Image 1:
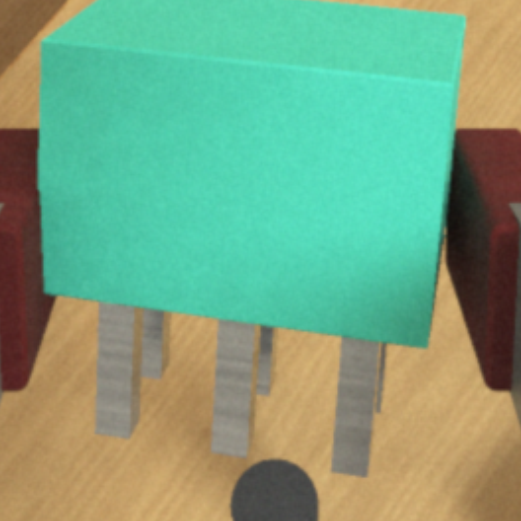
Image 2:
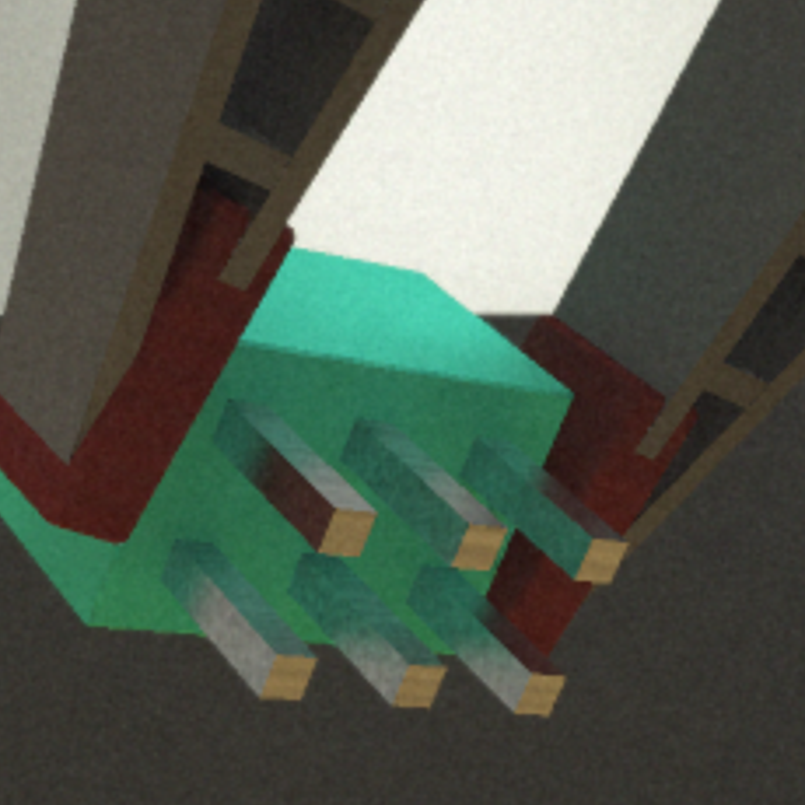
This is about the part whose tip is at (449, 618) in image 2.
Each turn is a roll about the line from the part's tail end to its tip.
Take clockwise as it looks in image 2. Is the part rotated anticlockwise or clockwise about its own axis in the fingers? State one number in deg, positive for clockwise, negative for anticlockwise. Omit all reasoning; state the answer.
-11.2
